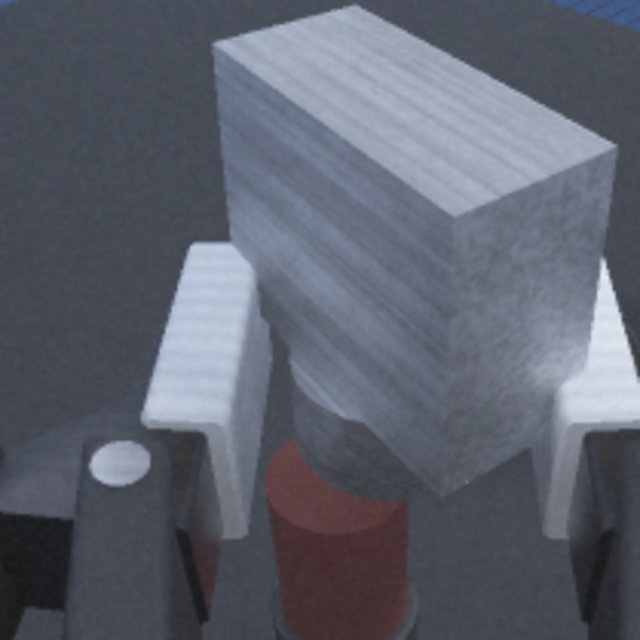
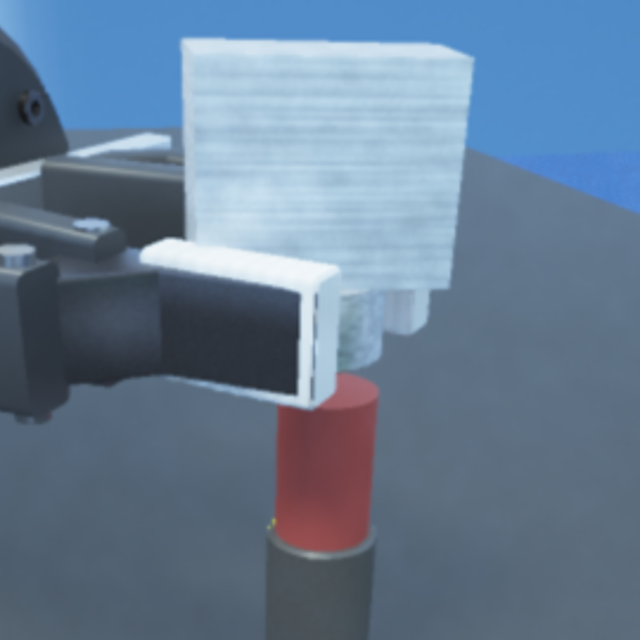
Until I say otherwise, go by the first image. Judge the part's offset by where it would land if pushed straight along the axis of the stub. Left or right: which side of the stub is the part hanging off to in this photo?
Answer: right
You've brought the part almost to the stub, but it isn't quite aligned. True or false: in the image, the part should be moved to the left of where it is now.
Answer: True
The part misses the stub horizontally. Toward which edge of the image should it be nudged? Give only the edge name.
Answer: left
